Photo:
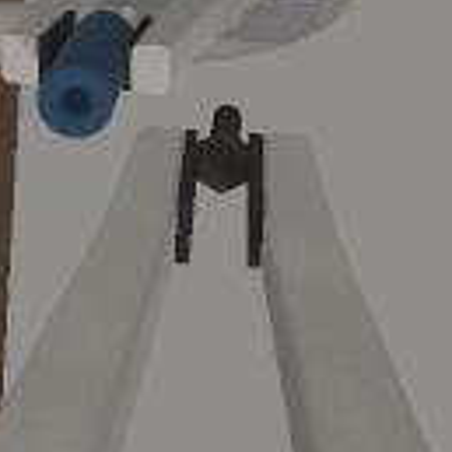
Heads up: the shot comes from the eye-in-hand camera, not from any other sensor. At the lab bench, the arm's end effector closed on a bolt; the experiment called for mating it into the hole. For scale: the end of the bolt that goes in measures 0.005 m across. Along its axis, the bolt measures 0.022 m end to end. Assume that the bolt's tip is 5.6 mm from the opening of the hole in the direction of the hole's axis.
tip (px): (227, 117)
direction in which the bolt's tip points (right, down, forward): [0.07, -0.31, 0.95]
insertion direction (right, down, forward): [0.05, -0.31, 0.95]
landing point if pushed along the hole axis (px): (227, 105)
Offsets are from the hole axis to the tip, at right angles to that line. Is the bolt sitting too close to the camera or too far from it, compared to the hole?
Too close
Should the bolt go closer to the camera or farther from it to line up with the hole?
Farther
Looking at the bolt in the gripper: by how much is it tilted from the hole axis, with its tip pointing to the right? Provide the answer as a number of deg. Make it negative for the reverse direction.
1
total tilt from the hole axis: 1°
